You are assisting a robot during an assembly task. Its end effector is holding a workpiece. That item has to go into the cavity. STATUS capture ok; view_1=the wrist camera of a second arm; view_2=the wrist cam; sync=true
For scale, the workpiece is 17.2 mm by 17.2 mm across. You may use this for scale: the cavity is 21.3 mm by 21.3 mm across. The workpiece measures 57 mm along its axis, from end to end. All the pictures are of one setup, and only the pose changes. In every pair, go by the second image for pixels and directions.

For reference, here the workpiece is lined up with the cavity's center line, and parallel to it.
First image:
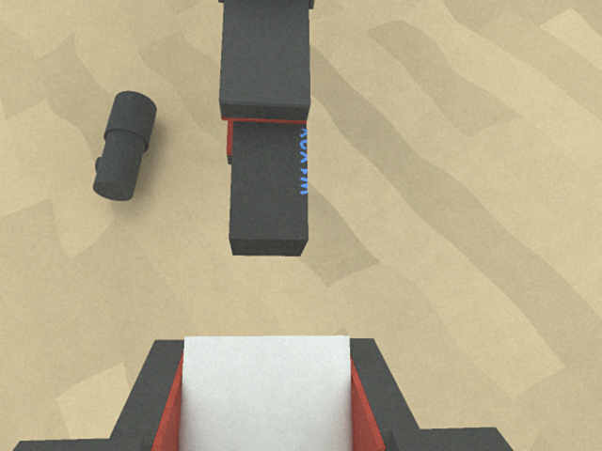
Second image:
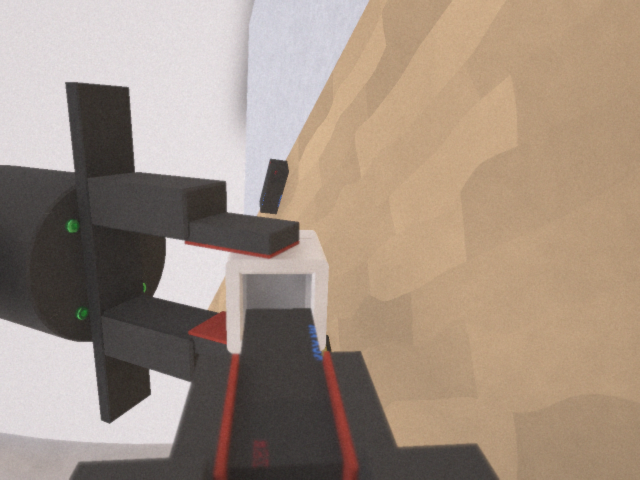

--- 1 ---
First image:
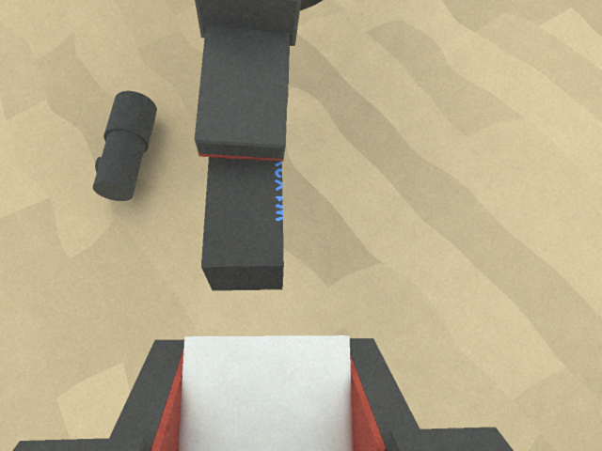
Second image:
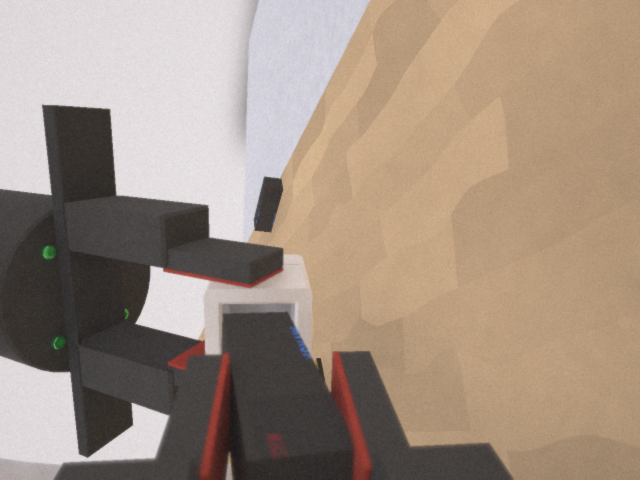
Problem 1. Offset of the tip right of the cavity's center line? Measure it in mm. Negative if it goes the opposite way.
-1
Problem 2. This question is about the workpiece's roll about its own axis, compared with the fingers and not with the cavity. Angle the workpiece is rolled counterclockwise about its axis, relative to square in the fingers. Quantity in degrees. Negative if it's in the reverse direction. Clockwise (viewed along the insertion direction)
-3
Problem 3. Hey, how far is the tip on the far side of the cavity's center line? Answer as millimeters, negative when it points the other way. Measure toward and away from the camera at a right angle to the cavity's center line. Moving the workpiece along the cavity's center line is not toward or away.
-5
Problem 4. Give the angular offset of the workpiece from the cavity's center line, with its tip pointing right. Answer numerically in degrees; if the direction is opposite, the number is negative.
-9
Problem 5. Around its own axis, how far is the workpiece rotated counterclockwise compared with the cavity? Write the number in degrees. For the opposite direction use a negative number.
-3
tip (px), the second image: (254, 342)
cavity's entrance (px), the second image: (258, 338)
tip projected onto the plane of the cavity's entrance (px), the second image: (255, 323)

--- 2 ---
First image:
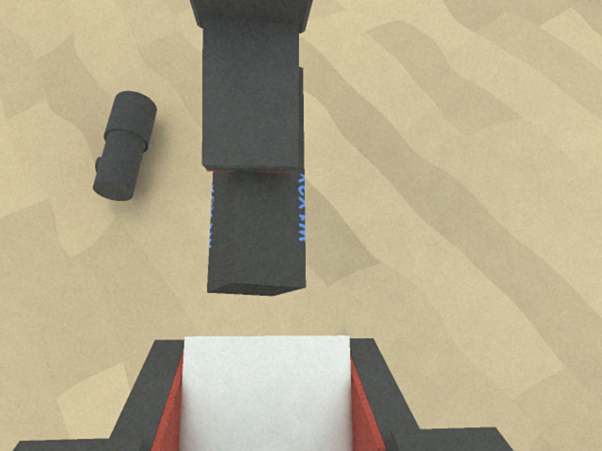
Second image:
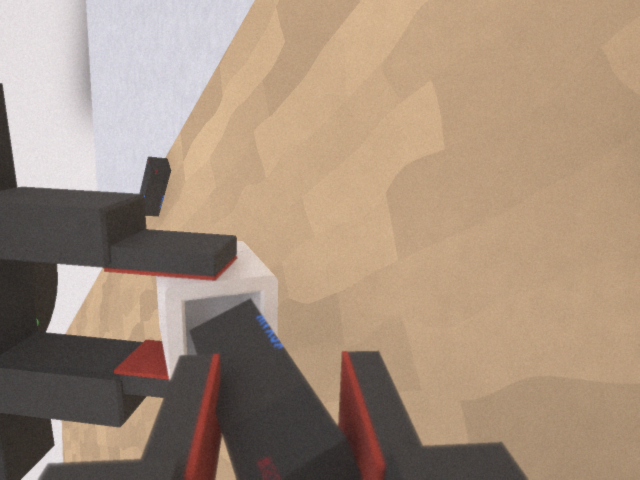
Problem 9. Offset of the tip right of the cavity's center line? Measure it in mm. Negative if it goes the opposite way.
1
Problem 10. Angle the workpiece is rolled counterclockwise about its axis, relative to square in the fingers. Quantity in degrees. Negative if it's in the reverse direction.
23
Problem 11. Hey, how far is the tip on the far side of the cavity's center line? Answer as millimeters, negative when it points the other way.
-3
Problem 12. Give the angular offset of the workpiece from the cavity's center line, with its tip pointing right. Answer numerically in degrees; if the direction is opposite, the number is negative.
0
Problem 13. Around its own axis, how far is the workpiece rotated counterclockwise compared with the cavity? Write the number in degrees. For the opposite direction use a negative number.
23
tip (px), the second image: (233, 339)
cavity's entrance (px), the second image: (225, 331)
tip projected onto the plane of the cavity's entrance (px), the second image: (225, 322)

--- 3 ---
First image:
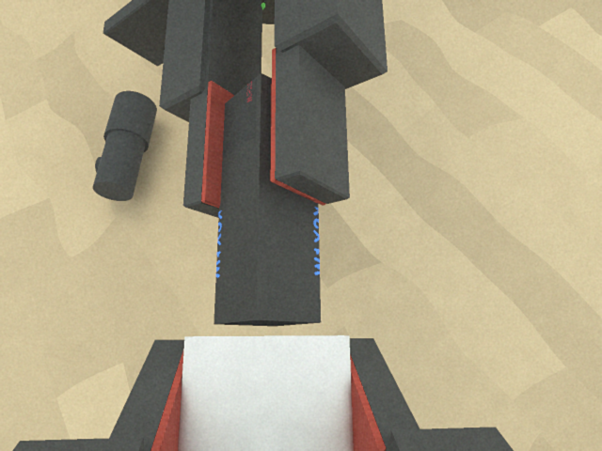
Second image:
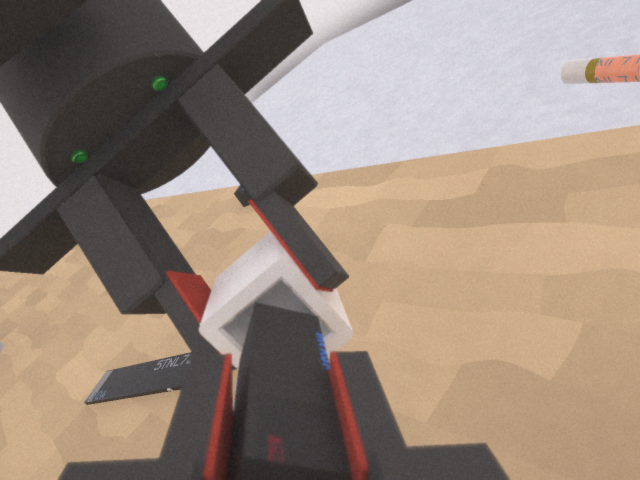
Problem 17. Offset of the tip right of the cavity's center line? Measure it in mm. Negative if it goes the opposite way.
0
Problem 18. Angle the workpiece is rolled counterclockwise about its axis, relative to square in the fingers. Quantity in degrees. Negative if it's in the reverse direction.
-14
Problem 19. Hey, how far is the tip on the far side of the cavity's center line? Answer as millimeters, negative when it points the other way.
0
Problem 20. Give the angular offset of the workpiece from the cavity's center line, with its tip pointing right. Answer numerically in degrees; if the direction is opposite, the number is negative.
0
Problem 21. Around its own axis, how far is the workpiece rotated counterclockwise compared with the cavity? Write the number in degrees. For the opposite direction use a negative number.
34
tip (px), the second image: (278, 337)
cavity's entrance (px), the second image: (277, 331)
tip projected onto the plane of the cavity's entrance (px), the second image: (278, 332)
